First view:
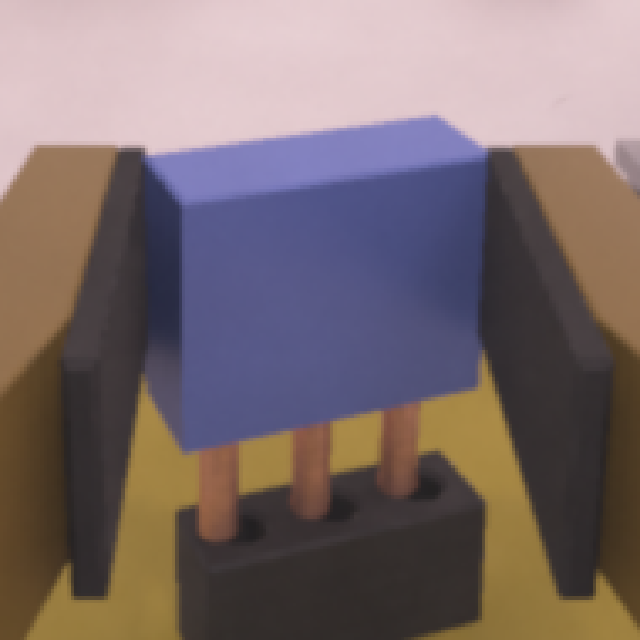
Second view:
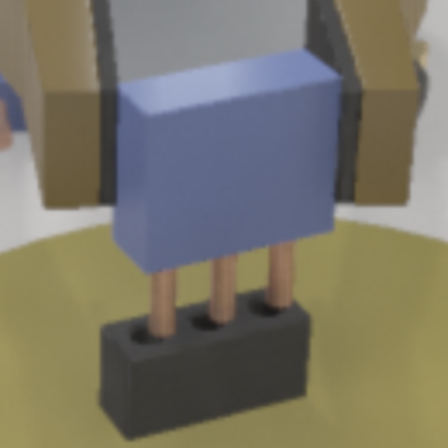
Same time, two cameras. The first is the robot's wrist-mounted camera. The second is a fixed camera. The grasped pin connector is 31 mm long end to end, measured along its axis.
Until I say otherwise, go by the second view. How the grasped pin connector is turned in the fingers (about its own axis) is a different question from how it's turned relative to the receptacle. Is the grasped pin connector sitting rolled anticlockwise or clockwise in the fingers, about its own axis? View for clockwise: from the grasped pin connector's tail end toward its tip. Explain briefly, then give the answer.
Across its tip, its midline runs from (151, 332) to (290, 298)
Square in the fingers, that would run from (144, 317) to (299, 313)
So it's rolled about 22° anticlockwise
Final answer: anticlockwise
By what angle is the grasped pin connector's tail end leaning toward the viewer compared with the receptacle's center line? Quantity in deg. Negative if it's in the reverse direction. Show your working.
Tip at (222, 315)
30 mm back along its center line: (228, 90)
If it were straight, that would be at (233, 94)
The difference has a component of 4.0 px away from the viewer
At about 3.96 px/mm, that's 4.0 / 3.96 = 1.0 mm
Its tail end leans asin(1.0 / 30) = 2° that way, so its tip points toward the viewer
Final answer: -2
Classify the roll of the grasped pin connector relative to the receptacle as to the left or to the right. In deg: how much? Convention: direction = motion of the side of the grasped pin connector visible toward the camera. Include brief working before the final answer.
Across its tip, its midline runs from (151, 332) to (290, 298)
Matched to the receptacle, that would run from (151, 331) to (290, 299)
So it's rolled about 1° to the right
Final answer: right, 1 deg
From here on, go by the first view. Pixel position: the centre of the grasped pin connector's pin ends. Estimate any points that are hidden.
(309, 506)
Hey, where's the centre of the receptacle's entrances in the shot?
(331, 503)
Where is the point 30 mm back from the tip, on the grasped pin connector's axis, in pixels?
(319, 170)
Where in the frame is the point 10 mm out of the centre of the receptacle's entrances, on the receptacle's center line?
(333, 396)
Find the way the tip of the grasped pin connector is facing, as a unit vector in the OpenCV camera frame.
[-0.02, 0.95, 0.32]
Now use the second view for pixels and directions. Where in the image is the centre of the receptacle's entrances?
(207, 319)
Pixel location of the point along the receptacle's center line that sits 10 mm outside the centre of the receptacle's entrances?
(210, 249)
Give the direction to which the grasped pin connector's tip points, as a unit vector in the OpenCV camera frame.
[-0.03, 0.88, 0.47]
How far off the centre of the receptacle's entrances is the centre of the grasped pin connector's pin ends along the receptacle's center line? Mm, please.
0.2 mm
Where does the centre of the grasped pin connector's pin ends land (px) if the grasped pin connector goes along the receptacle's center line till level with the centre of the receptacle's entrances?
(222, 316)
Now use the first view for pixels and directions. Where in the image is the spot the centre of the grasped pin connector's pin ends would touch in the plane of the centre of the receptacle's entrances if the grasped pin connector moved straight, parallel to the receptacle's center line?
(309, 508)
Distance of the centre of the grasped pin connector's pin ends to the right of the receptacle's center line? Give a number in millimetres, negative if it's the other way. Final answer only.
-1.8
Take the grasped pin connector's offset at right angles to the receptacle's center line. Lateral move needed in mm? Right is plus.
1.8 mm
